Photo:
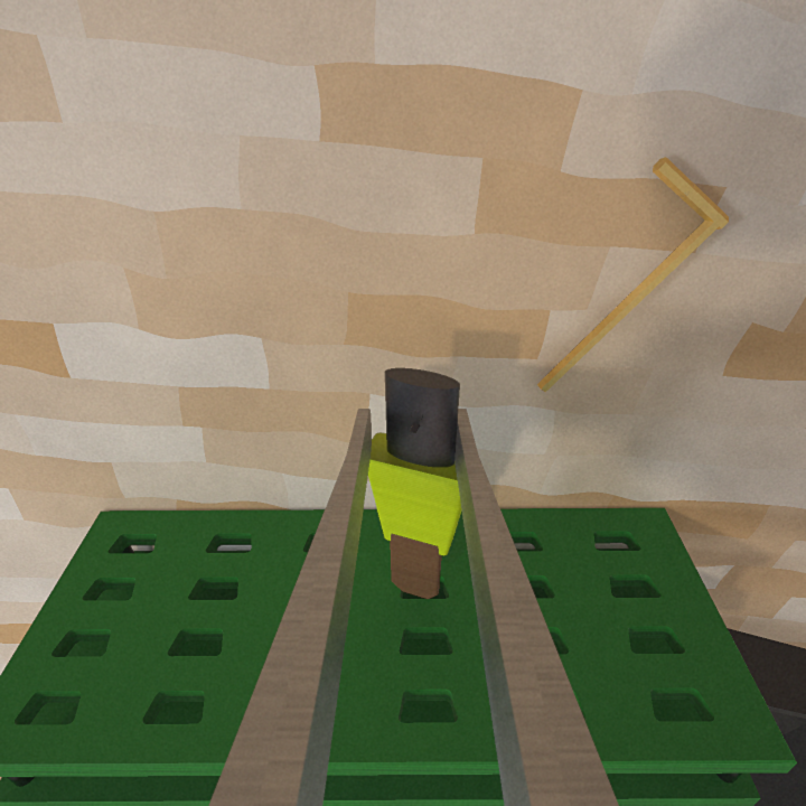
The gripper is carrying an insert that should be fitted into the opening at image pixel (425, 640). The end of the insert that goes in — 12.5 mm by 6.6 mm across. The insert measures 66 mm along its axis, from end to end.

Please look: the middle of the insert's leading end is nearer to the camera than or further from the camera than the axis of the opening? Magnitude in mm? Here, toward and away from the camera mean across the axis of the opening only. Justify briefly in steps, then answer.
Tip at (417, 588), opening at (425, 640)
Gap along the axis ≈ 5.0 mm
Pushed straight in, it lands at (417, 599)
Its miss has a component of 40.7 px further from the camera
Scale that way ≈ 3.56 px/mm
Offset = 40.7 / 3.56 = 11.4 mm
So: 11.4 mm further
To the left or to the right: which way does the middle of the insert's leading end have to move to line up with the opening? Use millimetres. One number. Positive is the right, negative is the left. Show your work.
Tip at (417, 588), opening at (425, 640)
Gap along the axis ≈ 5.0 mm
Pushed straight in, it lands at (417, 599)
Its miss has a component of 9.0 px to the left
Scale that way ≈ 3.89 px/mm
Offset = 9.0 / 3.89 = 2.3 mm
So: +2.3
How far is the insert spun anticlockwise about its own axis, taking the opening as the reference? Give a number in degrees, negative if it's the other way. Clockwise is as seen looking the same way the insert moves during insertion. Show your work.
Across its tip, its midline runs from (403, 584) to (431, 592)
Matched to the opening, that would run from (402, 588) to (432, 588)
So it's rolled about 19° clockwise
So: -19
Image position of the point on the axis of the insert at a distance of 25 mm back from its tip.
(418, 523)
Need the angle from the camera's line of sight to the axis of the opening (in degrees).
30
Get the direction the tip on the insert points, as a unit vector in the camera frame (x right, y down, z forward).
[0.00, 0.81, 0.59]
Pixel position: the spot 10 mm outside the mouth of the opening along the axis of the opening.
(426, 617)
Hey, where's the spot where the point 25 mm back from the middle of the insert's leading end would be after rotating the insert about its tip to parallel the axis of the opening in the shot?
(418, 523)
